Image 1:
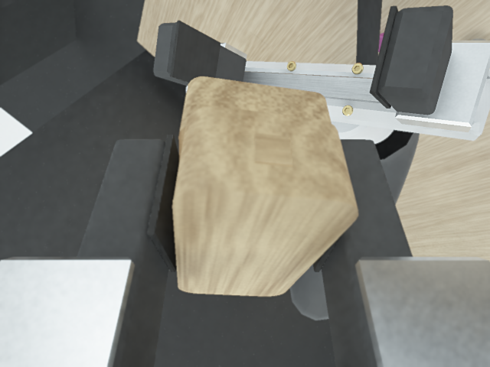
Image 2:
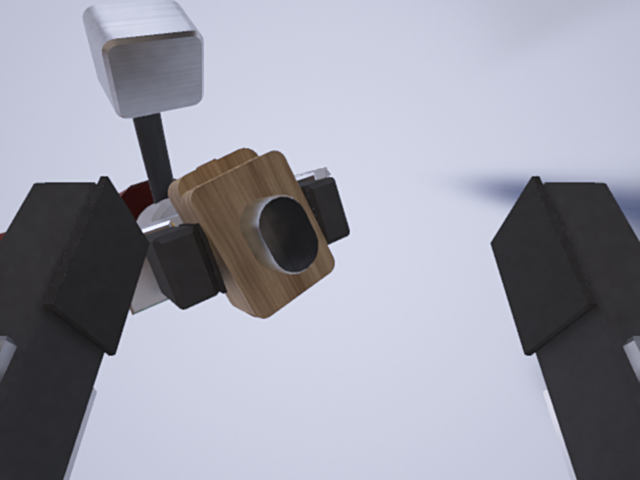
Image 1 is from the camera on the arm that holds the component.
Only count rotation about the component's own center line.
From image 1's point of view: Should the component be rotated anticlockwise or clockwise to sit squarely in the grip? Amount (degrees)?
anticlockwise, 9 degrees
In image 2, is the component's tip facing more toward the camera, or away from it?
toward
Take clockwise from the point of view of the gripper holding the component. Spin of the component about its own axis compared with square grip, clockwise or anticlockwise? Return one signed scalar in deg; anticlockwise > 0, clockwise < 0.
-9
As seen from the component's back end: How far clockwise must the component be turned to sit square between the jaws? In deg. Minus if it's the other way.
-9
